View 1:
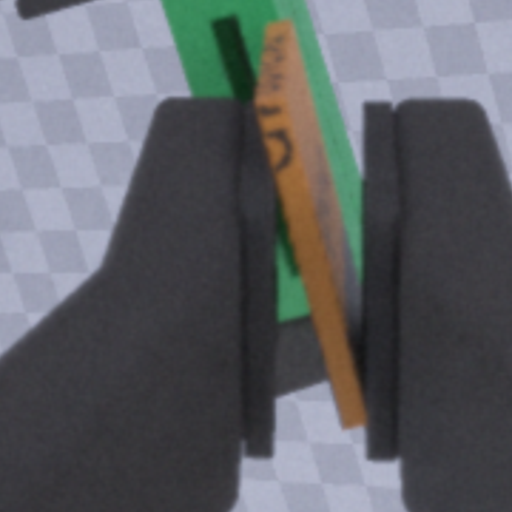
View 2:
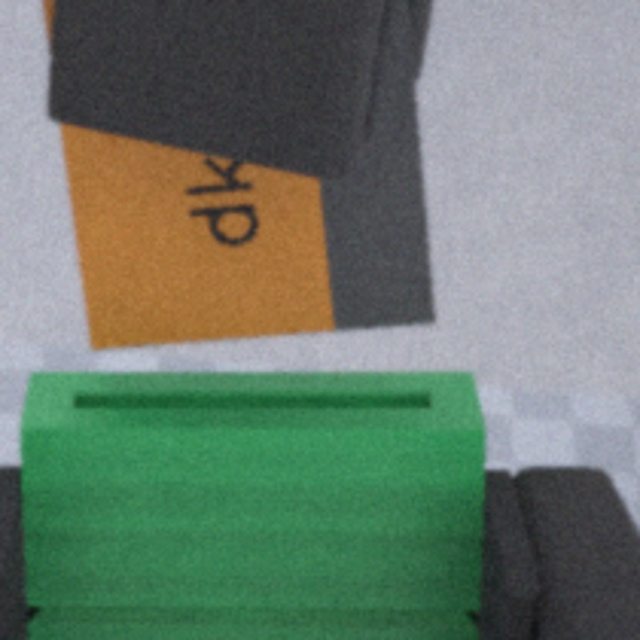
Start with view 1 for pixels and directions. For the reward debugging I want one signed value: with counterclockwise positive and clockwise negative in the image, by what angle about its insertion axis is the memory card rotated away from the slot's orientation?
-2°
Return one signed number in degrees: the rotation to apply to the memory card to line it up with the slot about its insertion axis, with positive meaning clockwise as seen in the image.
-2
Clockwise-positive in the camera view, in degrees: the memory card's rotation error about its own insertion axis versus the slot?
2°
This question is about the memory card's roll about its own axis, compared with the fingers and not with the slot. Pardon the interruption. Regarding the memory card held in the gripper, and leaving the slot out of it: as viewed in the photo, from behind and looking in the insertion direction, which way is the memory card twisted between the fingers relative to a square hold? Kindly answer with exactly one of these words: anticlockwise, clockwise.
anticlockwise
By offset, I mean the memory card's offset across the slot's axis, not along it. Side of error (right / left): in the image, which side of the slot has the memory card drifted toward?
Right
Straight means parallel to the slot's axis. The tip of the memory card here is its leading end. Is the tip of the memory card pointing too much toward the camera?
No
